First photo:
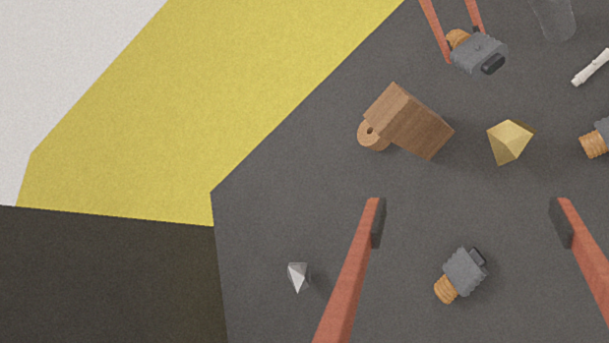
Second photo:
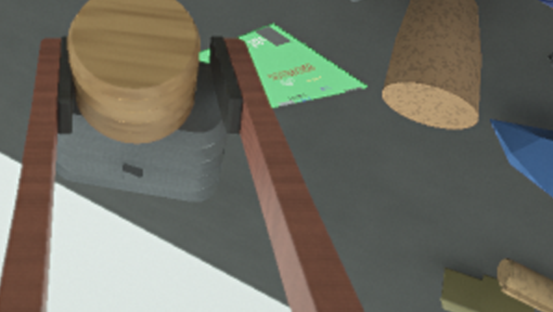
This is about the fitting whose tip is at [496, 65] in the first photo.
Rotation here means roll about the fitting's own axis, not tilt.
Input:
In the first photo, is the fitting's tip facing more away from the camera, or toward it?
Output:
Toward
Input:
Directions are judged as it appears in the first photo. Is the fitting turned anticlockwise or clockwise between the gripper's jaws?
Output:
Anticlockwise
